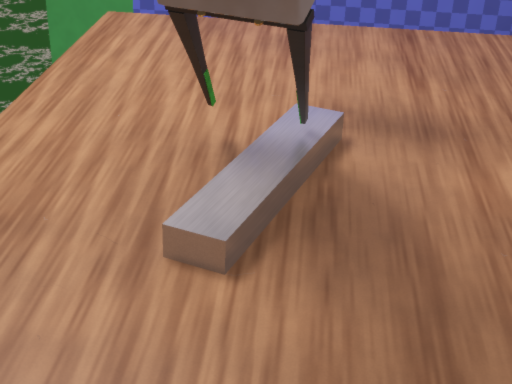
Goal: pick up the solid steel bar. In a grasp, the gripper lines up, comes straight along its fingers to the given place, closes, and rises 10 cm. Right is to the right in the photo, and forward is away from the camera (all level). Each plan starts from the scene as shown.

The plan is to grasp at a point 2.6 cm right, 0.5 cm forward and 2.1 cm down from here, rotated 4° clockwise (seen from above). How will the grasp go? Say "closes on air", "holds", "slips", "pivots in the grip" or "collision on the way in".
pivots in the grip

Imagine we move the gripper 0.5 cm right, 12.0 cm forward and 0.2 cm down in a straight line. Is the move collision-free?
Yes.

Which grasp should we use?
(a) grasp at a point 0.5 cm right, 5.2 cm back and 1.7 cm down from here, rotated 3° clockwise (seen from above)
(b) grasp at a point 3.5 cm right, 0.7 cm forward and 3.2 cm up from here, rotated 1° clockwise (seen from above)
(a)
